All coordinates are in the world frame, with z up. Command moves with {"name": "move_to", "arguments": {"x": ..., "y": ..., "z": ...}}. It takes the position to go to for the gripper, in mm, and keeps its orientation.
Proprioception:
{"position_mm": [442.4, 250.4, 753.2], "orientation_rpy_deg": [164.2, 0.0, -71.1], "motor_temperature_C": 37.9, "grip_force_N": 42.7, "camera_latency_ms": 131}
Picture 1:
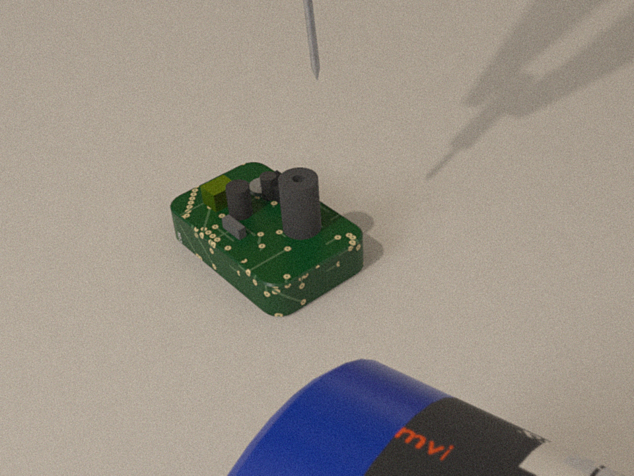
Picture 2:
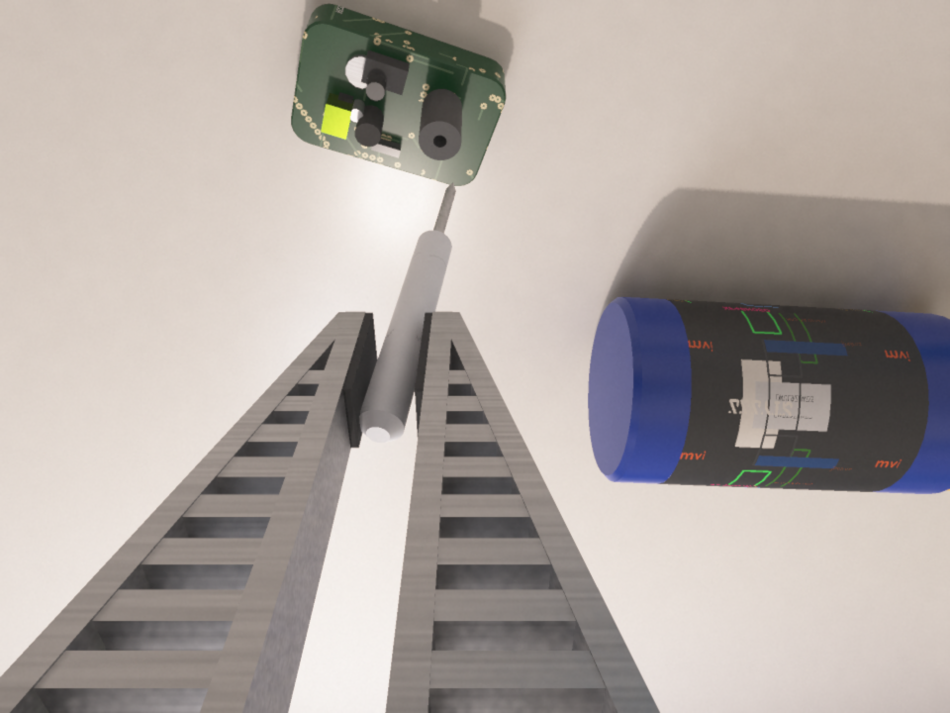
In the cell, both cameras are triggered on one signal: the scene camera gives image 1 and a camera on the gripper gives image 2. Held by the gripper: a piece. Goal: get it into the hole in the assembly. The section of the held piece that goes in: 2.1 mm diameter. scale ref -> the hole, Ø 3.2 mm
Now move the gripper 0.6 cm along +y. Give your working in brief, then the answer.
Now at [442.4, 250.4, 753.2]
Move by [0.0, 6.0, 0.0]
x: 442.4 + 0.0 = 442.4
y: 250.4 + 6.0 = 256.4
z: 753.2 + 0.0 = 753.2
Answer: {"name": "move_to", "arguments": {"x": 442.4, "y": 256.4, "z": 753.2}}
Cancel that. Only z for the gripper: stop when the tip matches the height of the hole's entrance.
{"name": "move_to", "arguments": {"x": 442.4, "y": 250.4, "z": 727.1}}
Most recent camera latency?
131 ms
